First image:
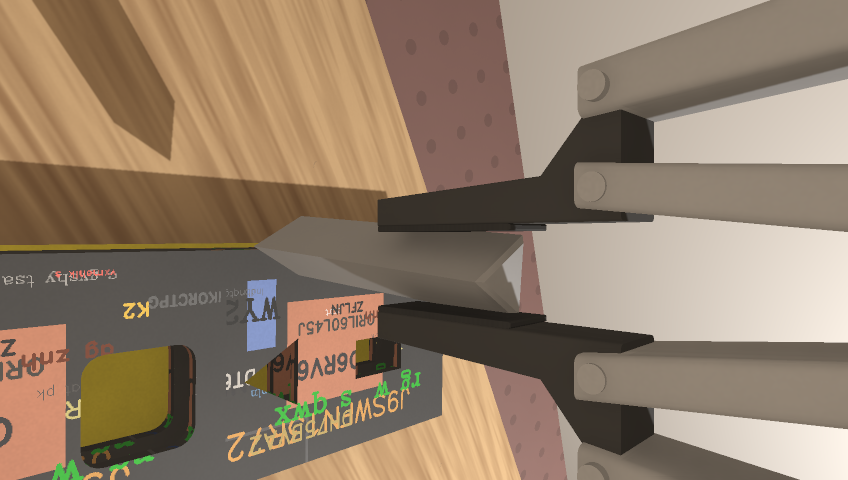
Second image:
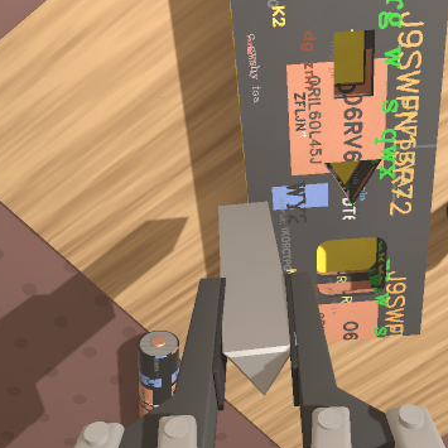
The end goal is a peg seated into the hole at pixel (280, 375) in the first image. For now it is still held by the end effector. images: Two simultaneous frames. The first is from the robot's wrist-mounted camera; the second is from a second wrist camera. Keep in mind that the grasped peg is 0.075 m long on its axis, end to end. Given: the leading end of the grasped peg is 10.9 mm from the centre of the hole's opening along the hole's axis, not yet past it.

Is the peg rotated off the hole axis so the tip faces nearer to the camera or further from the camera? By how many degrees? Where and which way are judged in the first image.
Nearer, 2°
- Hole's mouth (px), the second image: (352, 176)
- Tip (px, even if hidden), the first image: (283, 245)
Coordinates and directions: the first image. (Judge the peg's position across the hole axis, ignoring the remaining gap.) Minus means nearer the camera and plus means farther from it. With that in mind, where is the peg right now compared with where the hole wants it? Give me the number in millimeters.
-17.0 mm
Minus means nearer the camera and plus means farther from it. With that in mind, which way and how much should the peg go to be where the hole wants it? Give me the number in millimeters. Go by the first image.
+17.0 mm
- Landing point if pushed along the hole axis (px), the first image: (262, 244)
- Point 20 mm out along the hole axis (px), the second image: (363, 202)
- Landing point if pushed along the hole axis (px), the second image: (244, 200)
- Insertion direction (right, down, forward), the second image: [-0.03, -0.47, 0.88]
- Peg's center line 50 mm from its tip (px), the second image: (254, 301)
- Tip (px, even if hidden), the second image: (244, 215)
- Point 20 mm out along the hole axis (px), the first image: (320, 388)
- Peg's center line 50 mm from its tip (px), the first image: (413, 265)
